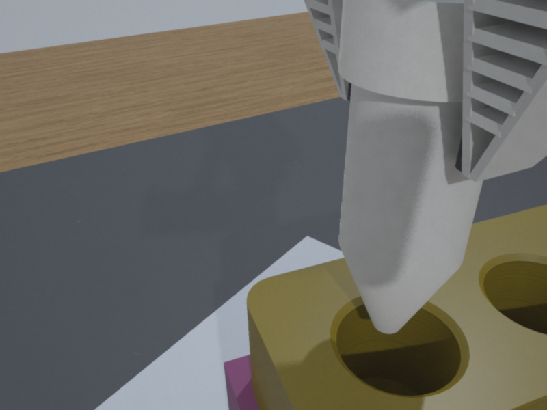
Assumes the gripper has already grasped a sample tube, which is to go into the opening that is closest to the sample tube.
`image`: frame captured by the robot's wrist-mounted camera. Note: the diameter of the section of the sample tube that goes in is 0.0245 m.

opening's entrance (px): (397, 338)
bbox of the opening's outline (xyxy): [336, 295, 462, 391]
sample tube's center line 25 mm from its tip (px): (401, 231)
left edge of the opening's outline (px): (337, 325)
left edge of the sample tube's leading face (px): (373, 320)
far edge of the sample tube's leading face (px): (388, 314)
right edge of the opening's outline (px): (462, 353)
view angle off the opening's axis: 43°
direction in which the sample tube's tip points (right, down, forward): [0.00, 0.86, 0.52]
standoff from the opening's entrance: 1 mm
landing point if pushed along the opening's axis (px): (385, 328)
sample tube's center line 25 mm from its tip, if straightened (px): (400, 233)
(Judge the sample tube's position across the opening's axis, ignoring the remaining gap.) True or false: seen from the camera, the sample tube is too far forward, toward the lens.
False
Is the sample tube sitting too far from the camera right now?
Yes
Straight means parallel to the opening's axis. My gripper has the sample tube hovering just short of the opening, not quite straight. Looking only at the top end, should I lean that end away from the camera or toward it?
Toward the camera.
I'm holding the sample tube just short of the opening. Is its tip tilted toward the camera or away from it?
Toward the camera.
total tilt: 2°
